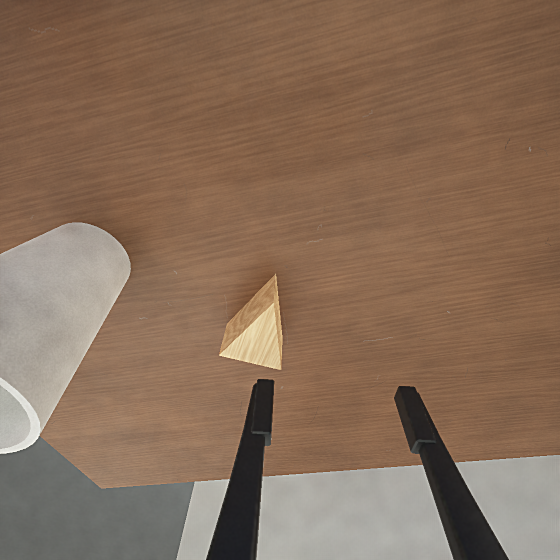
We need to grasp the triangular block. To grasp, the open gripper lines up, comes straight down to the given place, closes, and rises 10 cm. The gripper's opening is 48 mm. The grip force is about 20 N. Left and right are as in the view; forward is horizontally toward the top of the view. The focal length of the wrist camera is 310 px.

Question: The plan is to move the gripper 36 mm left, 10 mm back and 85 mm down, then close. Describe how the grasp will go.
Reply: It's held firmly, and lifts cleanly.
